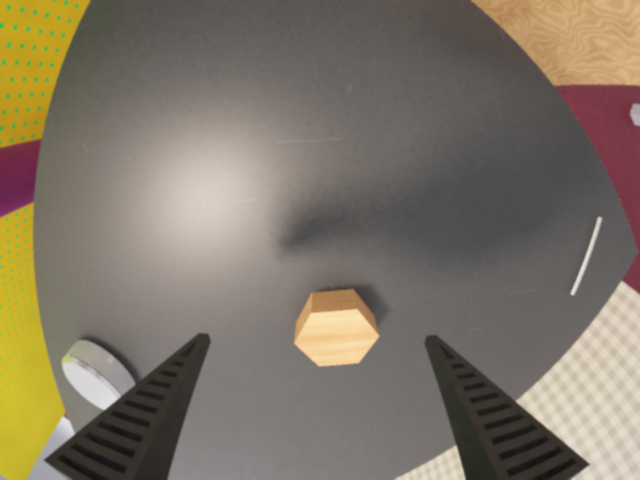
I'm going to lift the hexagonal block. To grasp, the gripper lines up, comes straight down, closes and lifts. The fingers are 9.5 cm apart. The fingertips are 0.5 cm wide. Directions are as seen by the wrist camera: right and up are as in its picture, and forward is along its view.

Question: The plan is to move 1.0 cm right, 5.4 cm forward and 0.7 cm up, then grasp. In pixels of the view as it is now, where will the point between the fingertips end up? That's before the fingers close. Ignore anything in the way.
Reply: (334, 301)

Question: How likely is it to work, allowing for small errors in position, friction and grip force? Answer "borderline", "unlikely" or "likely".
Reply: borderline

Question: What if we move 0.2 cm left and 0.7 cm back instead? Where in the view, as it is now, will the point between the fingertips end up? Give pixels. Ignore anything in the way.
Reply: (313, 349)

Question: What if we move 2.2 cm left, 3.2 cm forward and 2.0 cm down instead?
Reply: (279, 356)
